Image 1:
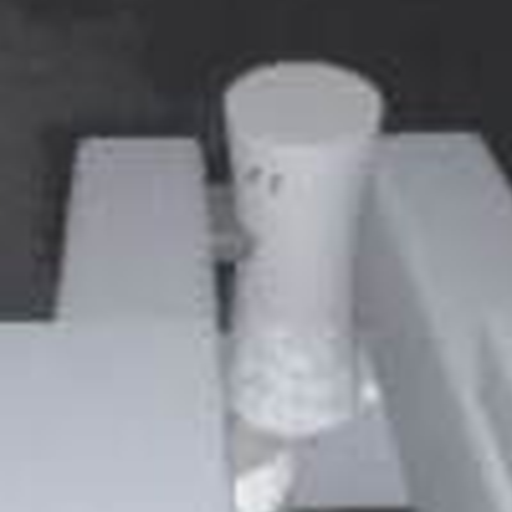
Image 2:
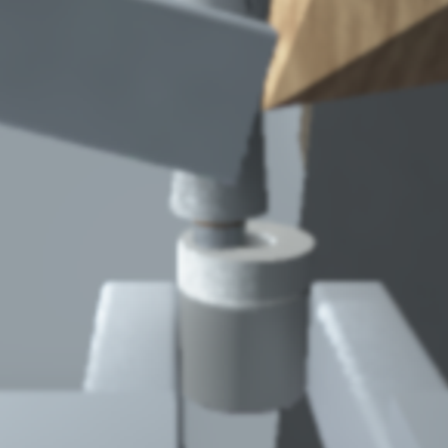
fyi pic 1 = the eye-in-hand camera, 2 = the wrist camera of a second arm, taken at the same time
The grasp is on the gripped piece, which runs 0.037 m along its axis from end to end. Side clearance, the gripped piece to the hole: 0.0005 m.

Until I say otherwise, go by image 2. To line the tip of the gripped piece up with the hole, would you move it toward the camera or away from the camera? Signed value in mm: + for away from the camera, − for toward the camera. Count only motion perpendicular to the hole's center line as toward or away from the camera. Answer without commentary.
9

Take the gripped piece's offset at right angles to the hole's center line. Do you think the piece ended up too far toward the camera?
Yes

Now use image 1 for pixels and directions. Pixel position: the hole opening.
(198, 412)

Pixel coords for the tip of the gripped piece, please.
(288, 425)

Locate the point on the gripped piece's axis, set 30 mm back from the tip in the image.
(300, 171)

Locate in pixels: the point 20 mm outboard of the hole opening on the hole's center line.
(199, 253)

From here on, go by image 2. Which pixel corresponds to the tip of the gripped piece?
(219, 243)

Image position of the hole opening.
(246, 239)

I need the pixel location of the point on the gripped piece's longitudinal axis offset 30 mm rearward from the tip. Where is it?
(223, 20)

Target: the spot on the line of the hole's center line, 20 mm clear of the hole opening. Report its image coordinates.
(250, 104)

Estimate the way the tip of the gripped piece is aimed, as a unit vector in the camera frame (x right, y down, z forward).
[0.00, 0.94, 0.33]

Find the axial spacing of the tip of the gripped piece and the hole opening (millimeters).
2 mm

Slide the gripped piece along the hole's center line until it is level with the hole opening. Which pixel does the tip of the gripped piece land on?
(219, 258)

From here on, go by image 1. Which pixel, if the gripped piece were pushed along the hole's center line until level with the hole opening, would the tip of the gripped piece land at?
(288, 442)

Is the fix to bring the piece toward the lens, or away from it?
Away from the lens, 4 mm.

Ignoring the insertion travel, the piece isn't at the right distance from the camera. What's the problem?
It's too close to the camera.
